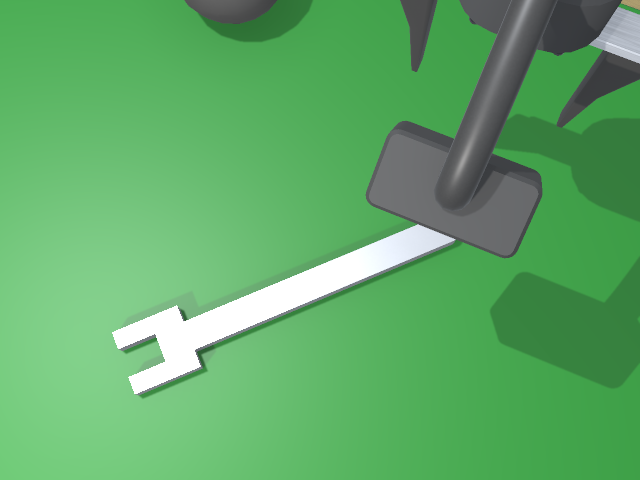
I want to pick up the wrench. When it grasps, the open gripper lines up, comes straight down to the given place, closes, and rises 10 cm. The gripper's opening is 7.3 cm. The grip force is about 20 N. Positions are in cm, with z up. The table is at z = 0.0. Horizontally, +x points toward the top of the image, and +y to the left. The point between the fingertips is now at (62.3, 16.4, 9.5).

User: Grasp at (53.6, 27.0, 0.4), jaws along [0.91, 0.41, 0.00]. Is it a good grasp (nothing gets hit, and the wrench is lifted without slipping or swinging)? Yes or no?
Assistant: Yes
